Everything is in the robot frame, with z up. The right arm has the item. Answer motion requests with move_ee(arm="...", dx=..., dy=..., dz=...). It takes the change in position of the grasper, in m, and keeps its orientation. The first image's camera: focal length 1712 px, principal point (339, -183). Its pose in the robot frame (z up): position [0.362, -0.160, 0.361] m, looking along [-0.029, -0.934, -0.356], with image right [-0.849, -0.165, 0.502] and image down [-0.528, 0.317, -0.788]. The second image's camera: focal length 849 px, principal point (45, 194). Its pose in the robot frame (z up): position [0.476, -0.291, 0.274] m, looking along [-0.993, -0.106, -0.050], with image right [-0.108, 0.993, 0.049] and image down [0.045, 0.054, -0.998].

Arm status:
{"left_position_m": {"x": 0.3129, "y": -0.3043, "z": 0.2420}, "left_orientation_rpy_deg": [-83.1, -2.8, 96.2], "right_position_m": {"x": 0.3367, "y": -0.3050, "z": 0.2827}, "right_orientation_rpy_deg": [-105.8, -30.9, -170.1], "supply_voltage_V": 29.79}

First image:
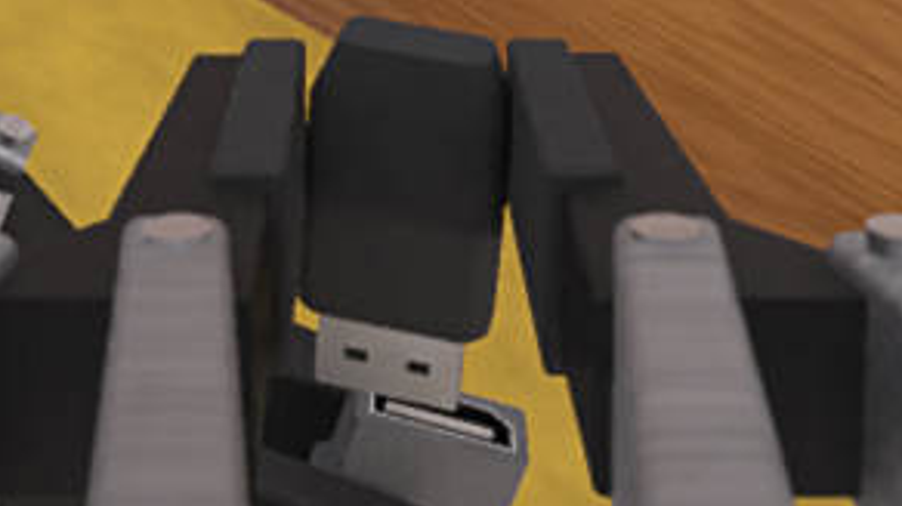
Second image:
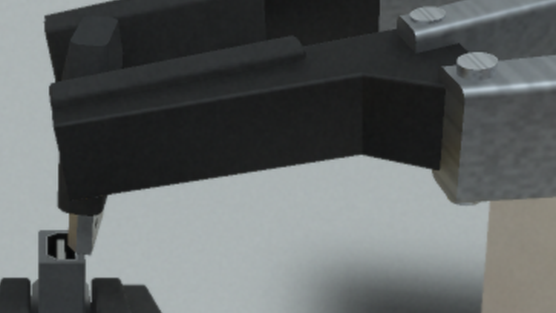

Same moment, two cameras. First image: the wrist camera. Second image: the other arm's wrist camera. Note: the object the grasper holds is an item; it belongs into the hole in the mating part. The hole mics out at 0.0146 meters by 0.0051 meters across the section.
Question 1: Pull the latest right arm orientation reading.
[-105.8, -30.9, -170.1]

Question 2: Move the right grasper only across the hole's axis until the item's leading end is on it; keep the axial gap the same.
move_ee(arm="right", dx=-0.0064, dy=-0.0050, dz=0.0015)

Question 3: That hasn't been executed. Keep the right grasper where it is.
move_ee(arm="right", dx=0.0000, dy=0.0000, dz=0.0000)
